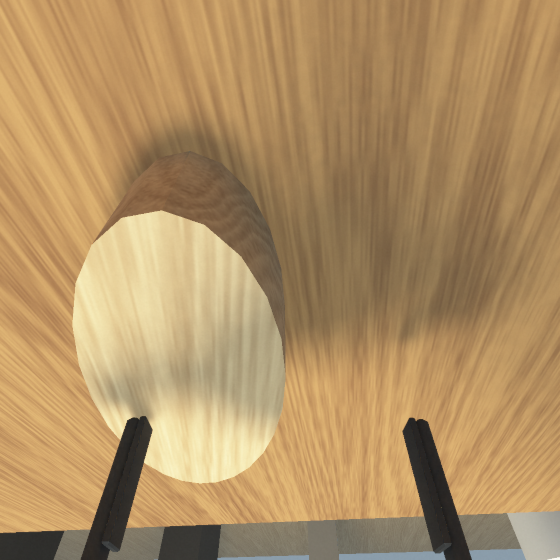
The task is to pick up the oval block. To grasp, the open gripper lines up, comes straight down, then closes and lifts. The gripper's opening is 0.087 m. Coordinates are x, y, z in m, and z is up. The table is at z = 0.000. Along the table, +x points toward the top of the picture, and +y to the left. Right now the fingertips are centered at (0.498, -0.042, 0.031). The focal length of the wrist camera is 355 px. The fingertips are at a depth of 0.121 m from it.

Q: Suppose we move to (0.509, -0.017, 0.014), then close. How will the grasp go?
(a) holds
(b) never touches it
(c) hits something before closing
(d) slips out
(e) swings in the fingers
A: a

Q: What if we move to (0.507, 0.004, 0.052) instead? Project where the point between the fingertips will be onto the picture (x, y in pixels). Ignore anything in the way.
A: (115, 477)

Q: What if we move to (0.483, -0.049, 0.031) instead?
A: (297, 443)

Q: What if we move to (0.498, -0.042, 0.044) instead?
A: (277, 460)

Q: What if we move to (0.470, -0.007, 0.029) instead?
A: (190, 449)
